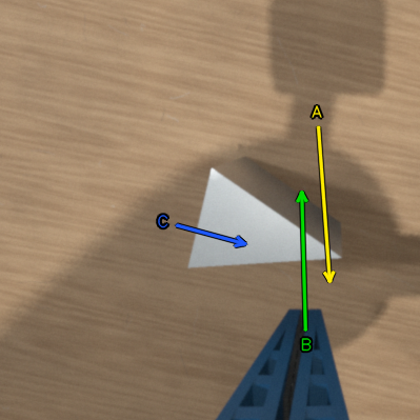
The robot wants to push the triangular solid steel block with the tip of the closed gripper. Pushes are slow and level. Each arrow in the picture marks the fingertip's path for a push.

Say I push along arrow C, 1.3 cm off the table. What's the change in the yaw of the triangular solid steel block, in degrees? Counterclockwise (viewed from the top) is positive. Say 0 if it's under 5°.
34
